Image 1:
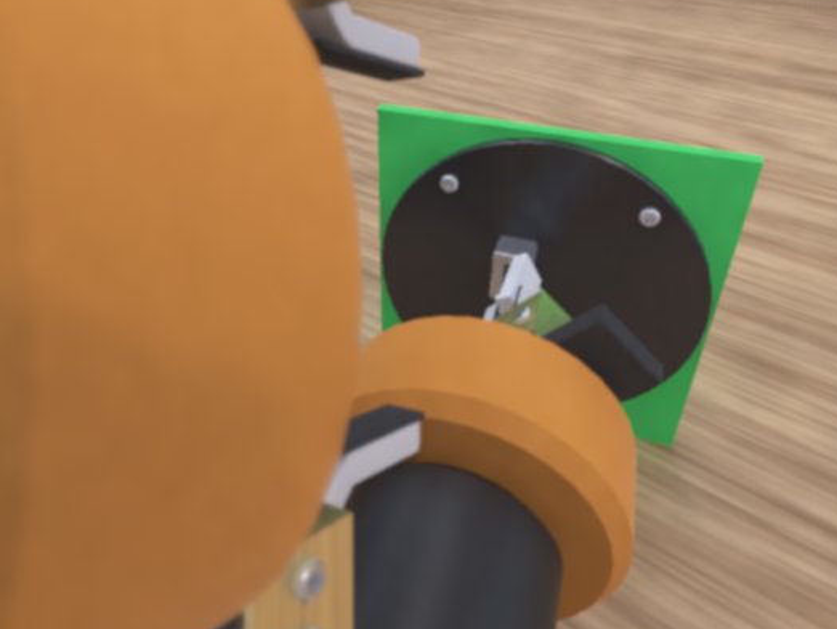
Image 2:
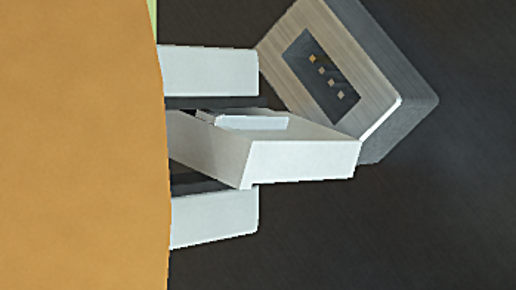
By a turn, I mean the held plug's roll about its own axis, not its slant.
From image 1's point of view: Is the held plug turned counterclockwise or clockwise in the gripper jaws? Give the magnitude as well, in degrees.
clockwise, 17 degrees
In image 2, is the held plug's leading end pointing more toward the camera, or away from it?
away
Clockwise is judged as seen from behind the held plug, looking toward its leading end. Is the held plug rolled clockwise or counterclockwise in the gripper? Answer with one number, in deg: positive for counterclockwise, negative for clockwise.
-17
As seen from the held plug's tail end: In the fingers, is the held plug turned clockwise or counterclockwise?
clockwise
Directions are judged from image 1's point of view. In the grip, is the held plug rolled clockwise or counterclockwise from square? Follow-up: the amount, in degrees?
clockwise, 17 degrees
